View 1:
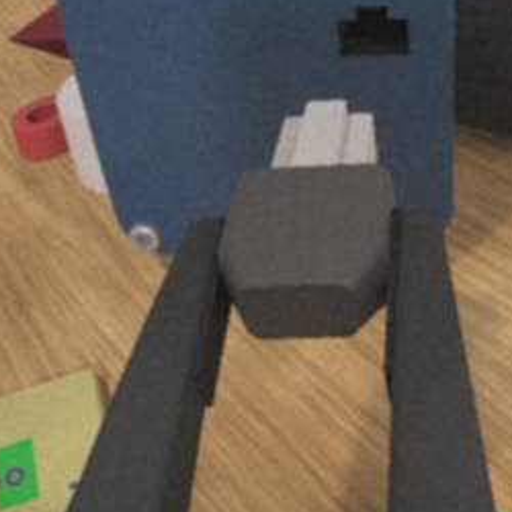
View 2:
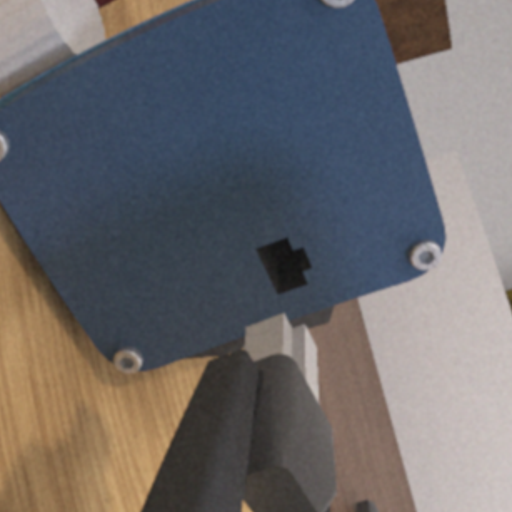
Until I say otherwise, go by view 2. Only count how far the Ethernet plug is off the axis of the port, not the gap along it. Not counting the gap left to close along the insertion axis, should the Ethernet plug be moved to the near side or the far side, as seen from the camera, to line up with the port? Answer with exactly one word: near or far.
far
